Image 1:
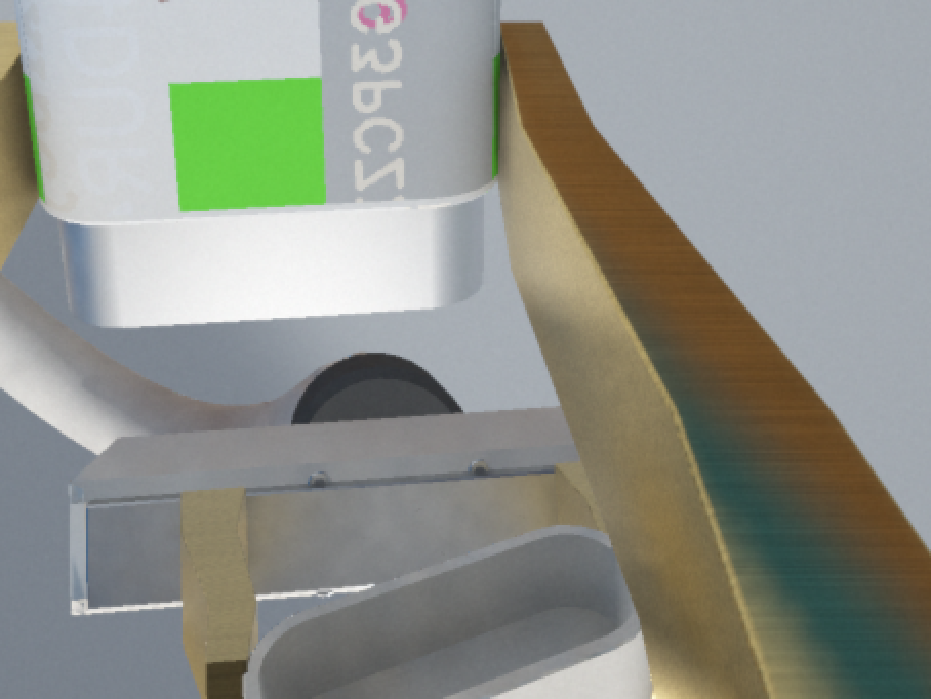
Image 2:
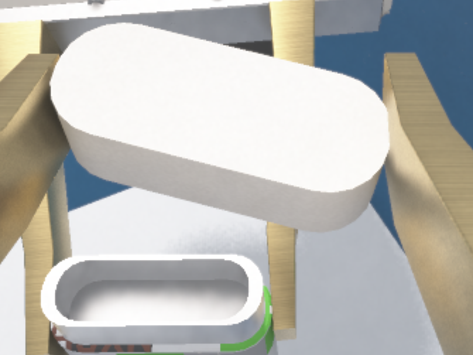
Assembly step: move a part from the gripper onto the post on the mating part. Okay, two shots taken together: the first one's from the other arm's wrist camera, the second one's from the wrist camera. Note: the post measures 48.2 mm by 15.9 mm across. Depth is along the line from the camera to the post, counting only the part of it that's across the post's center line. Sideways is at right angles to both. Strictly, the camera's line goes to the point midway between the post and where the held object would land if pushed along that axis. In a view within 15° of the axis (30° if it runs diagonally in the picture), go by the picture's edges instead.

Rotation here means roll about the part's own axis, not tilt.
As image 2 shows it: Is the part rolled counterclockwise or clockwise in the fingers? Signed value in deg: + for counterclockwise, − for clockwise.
-13.7
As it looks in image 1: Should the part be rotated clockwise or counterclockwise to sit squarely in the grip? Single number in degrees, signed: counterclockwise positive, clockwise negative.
-13.7
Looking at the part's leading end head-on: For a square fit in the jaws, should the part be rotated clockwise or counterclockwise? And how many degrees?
clockwise, 13.7°
